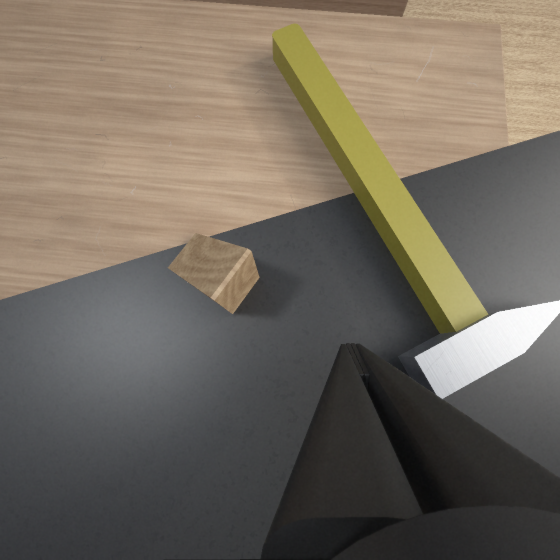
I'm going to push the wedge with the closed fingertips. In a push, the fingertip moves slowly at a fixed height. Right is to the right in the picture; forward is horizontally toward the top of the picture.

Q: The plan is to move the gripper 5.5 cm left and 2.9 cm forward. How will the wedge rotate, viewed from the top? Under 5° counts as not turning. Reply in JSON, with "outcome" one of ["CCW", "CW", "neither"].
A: {"outcome": "CW"}

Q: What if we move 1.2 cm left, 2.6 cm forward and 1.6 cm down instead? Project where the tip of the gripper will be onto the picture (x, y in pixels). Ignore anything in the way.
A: [314, 304]

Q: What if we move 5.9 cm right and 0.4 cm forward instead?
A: [485, 349]

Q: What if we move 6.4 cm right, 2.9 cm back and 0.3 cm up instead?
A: [517, 434]
